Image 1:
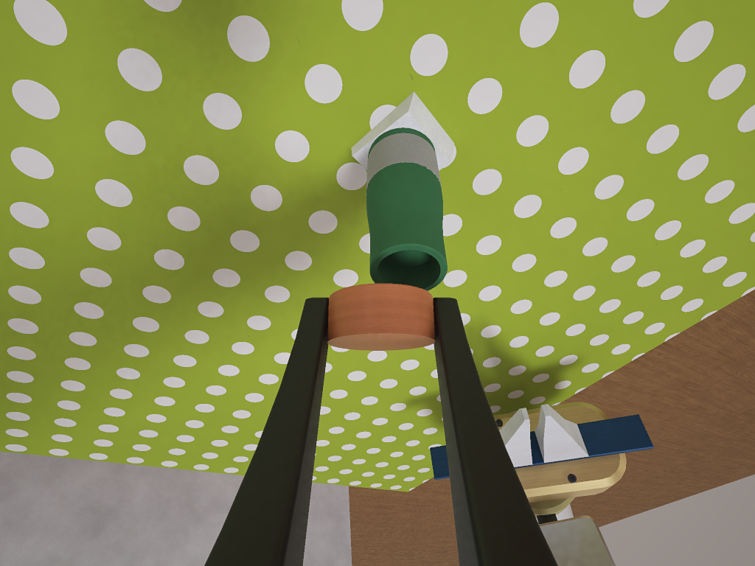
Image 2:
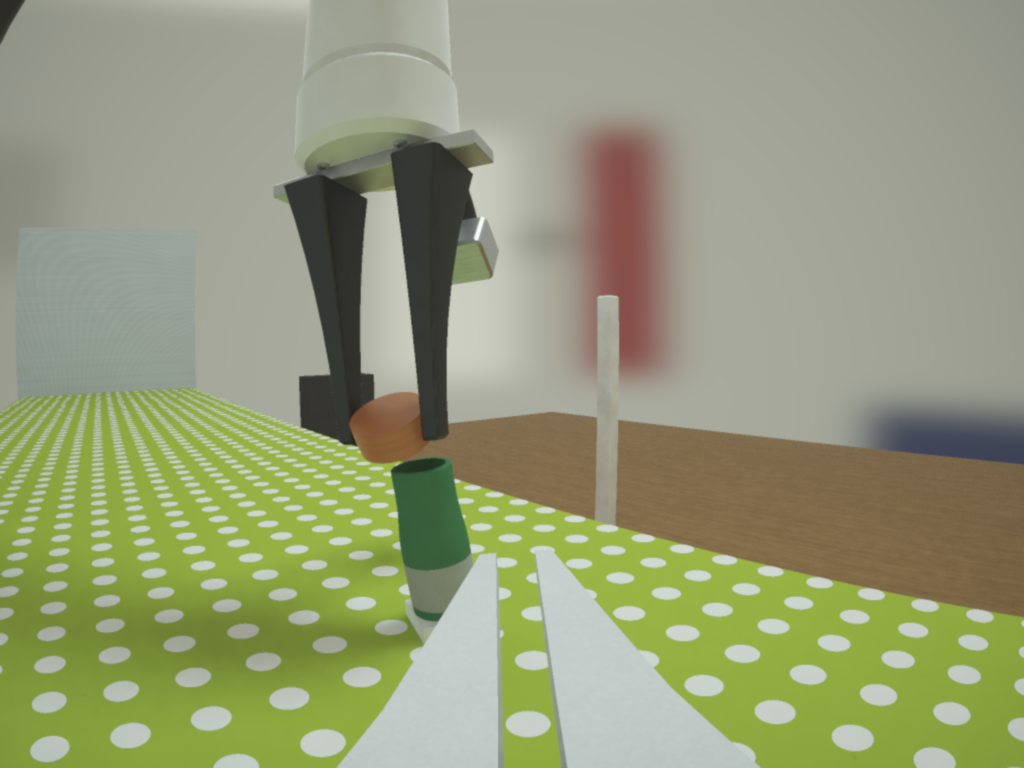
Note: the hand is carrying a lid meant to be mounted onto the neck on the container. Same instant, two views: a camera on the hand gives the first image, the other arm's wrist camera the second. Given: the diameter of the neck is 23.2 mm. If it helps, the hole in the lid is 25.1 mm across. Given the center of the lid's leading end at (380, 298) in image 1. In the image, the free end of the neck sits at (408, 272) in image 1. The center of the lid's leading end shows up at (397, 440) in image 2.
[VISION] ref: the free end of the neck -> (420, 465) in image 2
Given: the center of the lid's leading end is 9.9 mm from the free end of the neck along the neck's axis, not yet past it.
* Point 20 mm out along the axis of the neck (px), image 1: (411, 329)
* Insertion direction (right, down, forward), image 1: [0.00, -0.76, 0.65]
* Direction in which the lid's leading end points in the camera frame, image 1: [-0.01, -0.95, 0.32]
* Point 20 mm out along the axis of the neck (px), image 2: (412, 412)
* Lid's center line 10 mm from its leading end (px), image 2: (388, 418)
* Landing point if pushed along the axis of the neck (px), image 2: (401, 465)
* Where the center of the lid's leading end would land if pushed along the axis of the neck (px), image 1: (380, 272)
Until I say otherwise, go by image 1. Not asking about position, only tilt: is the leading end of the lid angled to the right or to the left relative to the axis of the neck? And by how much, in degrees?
0°
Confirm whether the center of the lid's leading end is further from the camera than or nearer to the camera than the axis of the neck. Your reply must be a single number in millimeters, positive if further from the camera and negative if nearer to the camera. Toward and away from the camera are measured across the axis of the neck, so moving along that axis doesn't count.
-0.4
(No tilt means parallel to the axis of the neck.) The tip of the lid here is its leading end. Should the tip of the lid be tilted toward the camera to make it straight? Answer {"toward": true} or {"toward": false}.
{"toward": false}
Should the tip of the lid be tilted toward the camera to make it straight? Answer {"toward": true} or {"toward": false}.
{"toward": false}
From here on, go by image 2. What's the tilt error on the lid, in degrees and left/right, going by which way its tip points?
10° right
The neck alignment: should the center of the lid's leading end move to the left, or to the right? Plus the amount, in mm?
Right, 7.2 mm
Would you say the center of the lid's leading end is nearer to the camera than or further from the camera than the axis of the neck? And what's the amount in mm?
Further, 3.9 mm
